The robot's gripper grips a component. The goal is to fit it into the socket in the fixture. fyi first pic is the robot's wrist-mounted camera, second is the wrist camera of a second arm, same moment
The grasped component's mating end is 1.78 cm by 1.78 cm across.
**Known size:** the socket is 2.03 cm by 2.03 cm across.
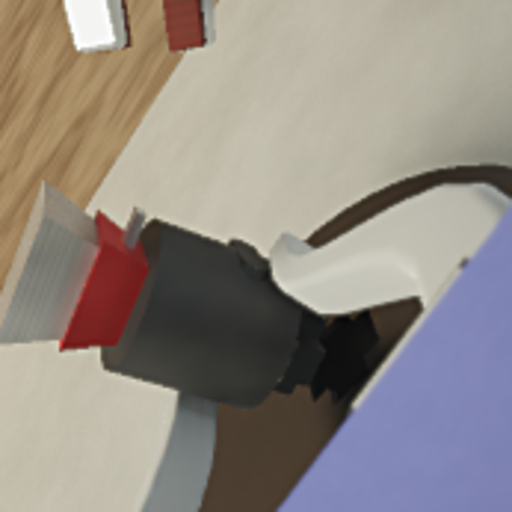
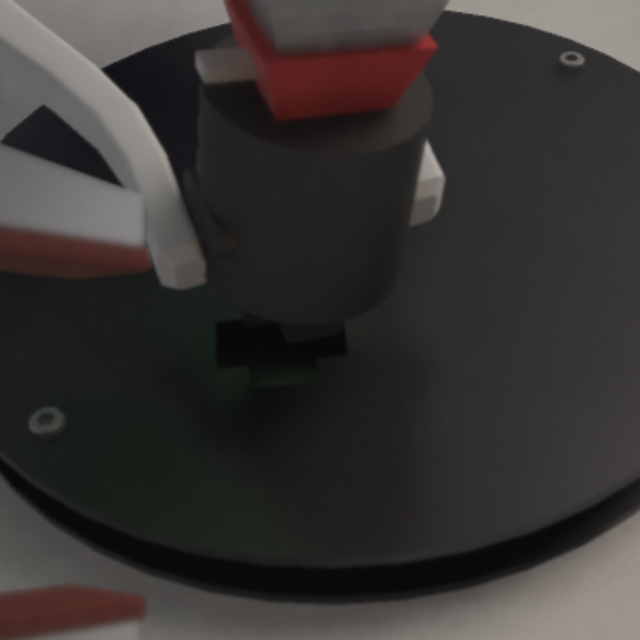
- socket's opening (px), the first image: [340, 354]
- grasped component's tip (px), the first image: [304, 349]
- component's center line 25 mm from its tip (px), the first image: [192, 313]
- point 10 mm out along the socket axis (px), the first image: [303, 335]
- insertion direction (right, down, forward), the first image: [0.79, 0.43, 0.44]
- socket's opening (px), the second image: [280, 338]
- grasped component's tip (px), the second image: [293, 300]
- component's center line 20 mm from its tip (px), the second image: [305, 195]
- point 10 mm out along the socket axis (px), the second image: [273, 291]
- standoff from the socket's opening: 7.6 mm
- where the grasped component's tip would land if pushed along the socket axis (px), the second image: [298, 335]
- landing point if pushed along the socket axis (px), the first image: [331, 363]
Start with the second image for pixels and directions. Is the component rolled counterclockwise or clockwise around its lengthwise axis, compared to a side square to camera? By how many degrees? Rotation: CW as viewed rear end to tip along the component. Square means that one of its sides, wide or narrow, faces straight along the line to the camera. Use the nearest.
24° counterclockwise
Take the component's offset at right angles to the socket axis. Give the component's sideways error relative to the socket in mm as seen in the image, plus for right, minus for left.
+2.8 mm
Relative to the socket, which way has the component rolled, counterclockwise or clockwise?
counterclockwise
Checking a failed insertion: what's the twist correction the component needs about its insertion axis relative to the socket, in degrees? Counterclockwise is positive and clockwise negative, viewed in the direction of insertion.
-16°
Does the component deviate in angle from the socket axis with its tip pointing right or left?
left
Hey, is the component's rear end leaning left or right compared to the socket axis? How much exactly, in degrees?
10° right
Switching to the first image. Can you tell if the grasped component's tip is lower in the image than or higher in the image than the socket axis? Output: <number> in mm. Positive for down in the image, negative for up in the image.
2.5
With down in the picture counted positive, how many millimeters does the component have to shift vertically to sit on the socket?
-2.5 mm
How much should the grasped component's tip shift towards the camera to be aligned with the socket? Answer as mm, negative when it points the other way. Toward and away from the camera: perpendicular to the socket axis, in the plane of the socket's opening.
1.4
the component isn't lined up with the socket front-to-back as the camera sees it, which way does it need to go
forward, toward the camera
